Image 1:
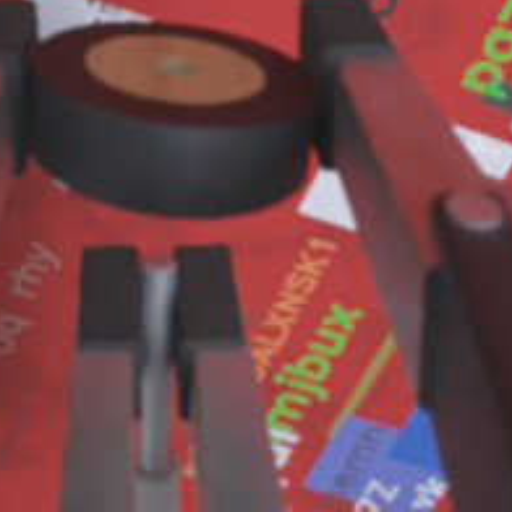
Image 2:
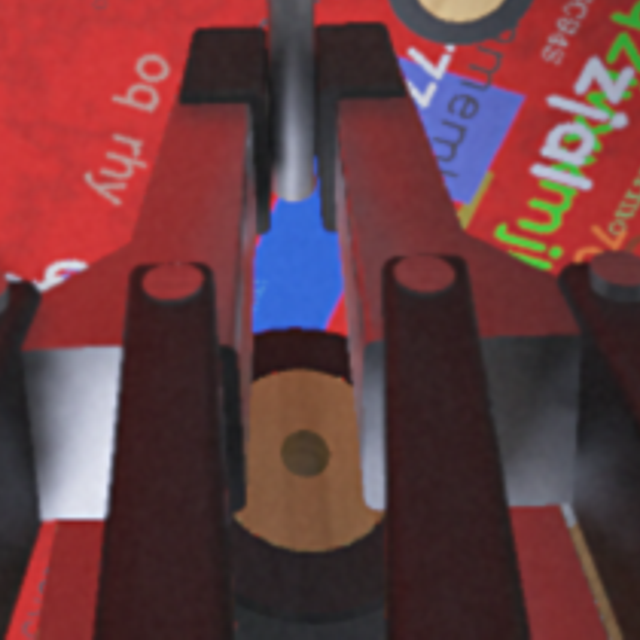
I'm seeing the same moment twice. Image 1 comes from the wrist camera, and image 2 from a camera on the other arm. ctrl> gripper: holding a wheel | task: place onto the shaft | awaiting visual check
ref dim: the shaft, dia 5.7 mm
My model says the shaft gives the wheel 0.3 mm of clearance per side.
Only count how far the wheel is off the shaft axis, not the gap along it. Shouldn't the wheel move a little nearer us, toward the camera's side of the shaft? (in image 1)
No
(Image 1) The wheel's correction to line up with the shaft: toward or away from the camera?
Away
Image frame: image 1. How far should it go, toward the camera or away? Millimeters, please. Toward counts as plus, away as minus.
-16.3 mm
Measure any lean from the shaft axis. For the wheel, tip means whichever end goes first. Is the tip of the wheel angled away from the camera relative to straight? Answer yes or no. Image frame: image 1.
no
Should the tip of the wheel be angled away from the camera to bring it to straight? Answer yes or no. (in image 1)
yes
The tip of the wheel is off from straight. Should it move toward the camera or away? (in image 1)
away
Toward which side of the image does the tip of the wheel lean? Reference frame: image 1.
Left
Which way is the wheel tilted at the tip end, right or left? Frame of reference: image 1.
Left
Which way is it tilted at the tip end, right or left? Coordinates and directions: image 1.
left
